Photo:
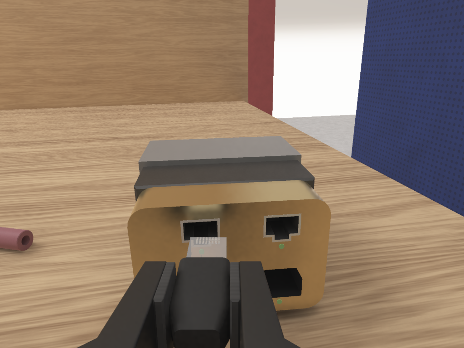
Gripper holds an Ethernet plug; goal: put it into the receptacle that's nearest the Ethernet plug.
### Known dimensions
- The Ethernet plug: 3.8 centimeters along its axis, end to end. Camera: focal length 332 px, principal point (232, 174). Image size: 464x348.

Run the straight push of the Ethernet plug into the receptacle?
Not yet. Swing the Ethernet plug's back end 6 deg right and 3 deg towards the camera, pivoting on its tip. Shift the Ethernet plug 3 mm left. Then guide it straight in.

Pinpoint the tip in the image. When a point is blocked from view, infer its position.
(208, 245)

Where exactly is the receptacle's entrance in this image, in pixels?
(200, 230)

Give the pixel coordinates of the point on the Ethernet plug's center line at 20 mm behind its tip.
(204, 287)

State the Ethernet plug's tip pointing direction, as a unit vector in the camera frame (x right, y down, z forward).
[0.00, -0.38, 0.93]

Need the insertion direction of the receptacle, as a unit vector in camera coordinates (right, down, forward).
[-0.10, -0.33, 0.94]

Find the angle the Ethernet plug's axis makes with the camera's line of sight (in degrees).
34 deg

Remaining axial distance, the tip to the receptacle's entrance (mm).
11 mm

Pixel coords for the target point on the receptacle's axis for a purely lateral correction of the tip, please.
(201, 246)

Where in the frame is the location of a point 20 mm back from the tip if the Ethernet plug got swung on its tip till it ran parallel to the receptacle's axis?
(211, 284)

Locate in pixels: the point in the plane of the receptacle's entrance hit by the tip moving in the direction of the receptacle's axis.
(207, 229)
